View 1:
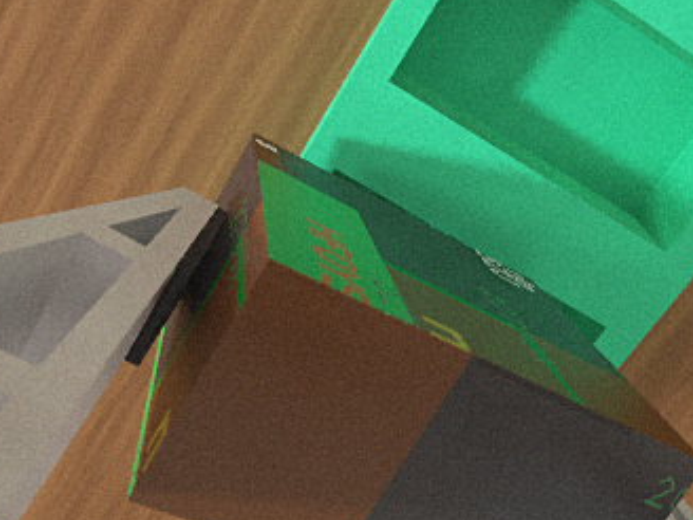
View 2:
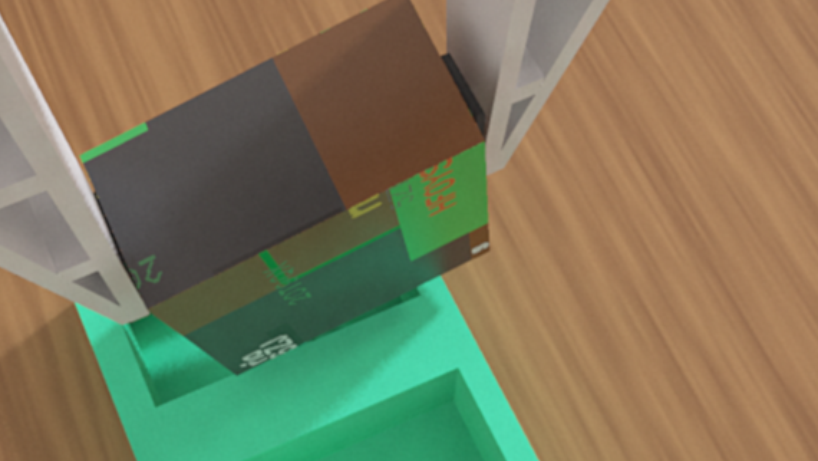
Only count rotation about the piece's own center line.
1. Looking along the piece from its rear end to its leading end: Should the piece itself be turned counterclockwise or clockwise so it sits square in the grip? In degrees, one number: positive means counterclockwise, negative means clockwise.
-1
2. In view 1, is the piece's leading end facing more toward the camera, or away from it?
away
